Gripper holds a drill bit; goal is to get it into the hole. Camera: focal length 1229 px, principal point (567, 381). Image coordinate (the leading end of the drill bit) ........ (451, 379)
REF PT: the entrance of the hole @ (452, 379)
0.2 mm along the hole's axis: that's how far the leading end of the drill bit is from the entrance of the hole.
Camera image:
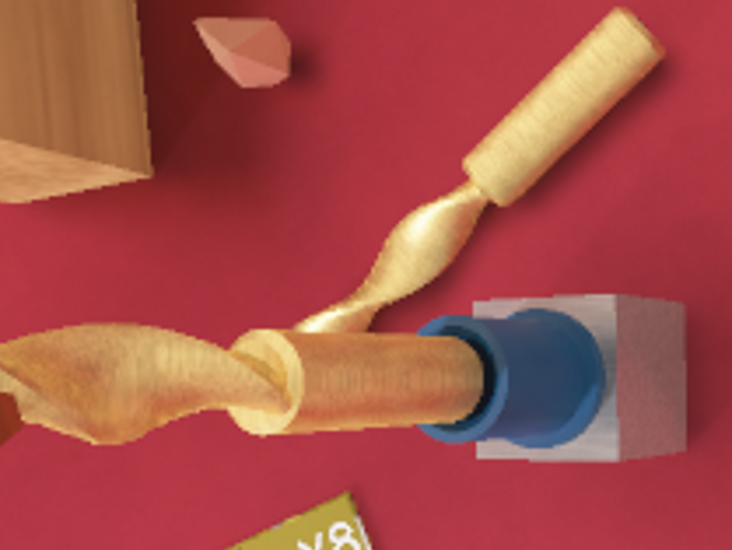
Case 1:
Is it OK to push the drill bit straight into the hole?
Yes. It's lined up and straight, so push it straight in.
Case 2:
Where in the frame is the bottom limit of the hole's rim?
(453, 423)
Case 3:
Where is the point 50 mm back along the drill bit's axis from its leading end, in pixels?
(180, 383)
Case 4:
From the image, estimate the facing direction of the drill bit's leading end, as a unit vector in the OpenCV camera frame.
[0.47, -0.01, 0.89]
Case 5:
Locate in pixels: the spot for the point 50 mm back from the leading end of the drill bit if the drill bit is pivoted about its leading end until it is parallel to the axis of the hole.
(178, 380)
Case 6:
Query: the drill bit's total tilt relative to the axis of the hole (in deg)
0°
